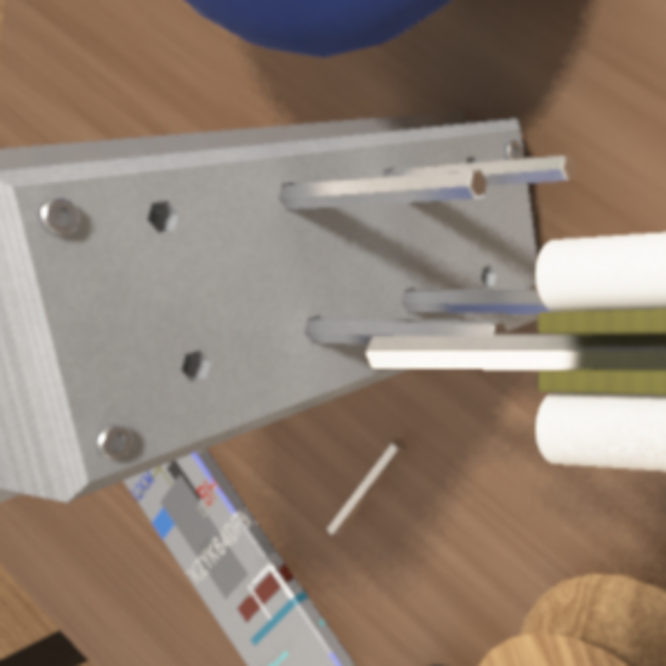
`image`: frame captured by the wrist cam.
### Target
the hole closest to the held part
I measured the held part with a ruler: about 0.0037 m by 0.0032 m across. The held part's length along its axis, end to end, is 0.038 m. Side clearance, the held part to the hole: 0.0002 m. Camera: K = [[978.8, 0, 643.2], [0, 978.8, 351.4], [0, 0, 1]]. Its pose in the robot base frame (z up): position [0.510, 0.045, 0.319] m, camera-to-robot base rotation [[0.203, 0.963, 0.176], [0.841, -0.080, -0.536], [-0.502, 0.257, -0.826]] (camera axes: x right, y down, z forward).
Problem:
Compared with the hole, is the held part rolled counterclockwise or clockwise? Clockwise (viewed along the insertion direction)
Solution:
Clockwise
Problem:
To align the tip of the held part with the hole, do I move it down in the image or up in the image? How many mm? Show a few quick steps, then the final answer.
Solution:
Tip at (377, 351), hole at (196, 366)
Gap along the axis ≈ 31.6 mm
Pushed straight in, it lands at (194, 343)
Its miss has a component of 22.8 px up in the image
Scale that way ≈ 8.04 px/mm
Offset = 22.8 / 8.04 = 2.8 mm
Answer: 2.8 mm down
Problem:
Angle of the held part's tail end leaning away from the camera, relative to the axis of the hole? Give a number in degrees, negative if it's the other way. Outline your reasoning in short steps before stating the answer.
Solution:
Tip at (377, 351)
30 mm back along its center line: (616, 351)
If it were straight, that would be at (611, 363)
The difference has a component of 4.2 px away from the camera
At about 5.81 px/mm, that's 4.2 / 5.81 = 0.7 mm
Its tail end leans asin(0.7 / 30) = 1° that way, so its tip points towards the camera
Answer: 1
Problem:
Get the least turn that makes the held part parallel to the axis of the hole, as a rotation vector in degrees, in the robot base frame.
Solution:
[2, 0, -2]
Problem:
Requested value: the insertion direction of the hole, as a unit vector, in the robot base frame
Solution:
[-0.12, -0.99, 0.00]
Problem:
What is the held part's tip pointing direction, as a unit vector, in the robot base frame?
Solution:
[-0.09, -1.00, 0.03]
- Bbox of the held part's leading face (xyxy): [365, 336, 388, 366]
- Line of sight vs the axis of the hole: 35°
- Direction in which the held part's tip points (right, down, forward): [-0.87, 0.00, 0.49]
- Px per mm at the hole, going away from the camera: 7.2
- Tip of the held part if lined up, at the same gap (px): (379, 378)
